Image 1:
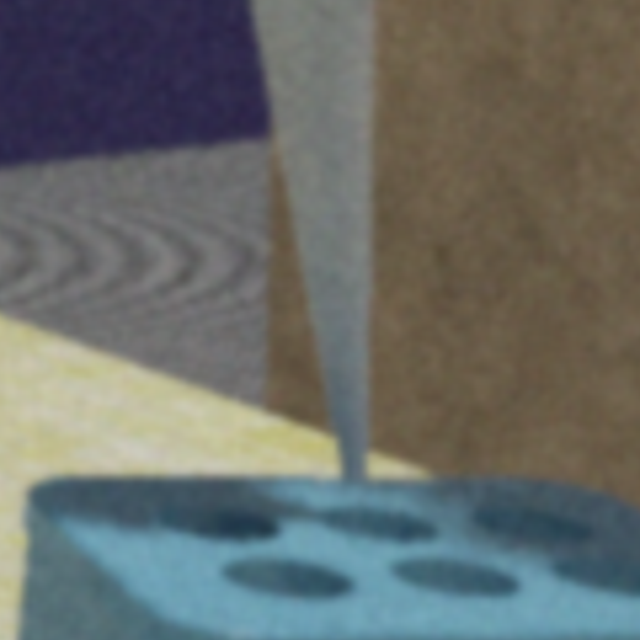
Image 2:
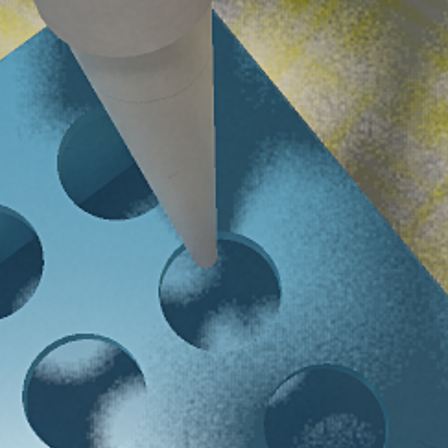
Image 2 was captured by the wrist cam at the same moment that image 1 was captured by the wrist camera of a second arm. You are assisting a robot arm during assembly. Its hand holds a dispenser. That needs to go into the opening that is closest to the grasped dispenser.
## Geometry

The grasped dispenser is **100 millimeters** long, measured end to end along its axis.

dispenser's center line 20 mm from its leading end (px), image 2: (179, 165)
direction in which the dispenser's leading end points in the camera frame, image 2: [0.12, 0.38, 0.92]
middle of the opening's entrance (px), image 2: (220, 291)
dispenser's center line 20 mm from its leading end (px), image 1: (337, 275)
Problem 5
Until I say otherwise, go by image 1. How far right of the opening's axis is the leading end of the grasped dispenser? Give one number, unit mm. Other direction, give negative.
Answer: -2.7
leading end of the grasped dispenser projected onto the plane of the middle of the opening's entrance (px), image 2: (205, 266)
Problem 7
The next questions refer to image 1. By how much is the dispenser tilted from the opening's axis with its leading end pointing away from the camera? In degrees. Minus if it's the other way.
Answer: 4
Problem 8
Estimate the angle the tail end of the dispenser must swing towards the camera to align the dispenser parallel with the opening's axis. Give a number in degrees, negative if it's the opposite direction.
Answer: -4
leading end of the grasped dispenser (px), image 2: (205, 257)
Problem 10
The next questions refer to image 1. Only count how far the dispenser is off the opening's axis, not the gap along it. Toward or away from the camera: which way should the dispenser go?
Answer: Away from the camera
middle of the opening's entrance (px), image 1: (377, 524)
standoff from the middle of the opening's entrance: 4.2 mm
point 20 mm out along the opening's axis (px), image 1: (405, 319)
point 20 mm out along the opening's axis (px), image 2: (221, 247)
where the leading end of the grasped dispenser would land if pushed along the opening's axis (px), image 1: (349, 523)
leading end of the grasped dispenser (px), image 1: (354, 480)
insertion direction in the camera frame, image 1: [-0.11, 0.96, 0.24]
